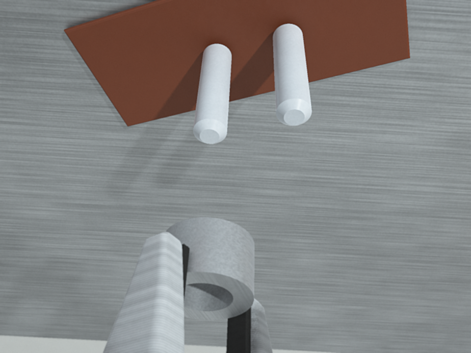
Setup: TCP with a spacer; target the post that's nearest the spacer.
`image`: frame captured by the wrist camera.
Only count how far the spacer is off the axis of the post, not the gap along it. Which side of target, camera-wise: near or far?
Far.
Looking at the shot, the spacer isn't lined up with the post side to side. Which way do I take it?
Left
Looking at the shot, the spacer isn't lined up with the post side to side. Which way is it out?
Right
